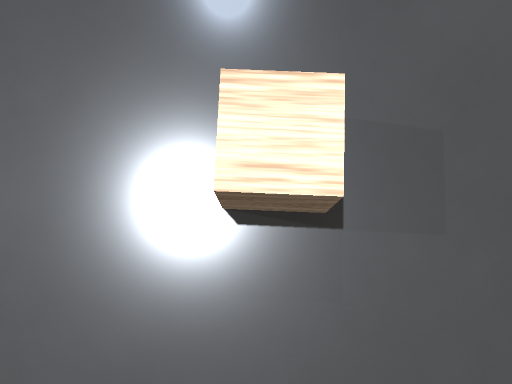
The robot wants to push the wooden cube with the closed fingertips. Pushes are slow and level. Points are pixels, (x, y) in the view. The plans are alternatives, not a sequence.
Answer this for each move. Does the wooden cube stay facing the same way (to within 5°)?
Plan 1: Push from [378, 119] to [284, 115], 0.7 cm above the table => No
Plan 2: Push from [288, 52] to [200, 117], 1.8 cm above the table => No
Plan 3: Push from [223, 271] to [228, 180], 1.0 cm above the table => No
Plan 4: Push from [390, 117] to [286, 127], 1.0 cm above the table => No
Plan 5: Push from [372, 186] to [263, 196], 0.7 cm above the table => No
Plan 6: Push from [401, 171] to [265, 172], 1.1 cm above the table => No
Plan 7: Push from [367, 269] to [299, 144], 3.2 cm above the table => No
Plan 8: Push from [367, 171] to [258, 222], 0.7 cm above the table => No
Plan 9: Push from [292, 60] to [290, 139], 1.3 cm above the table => No
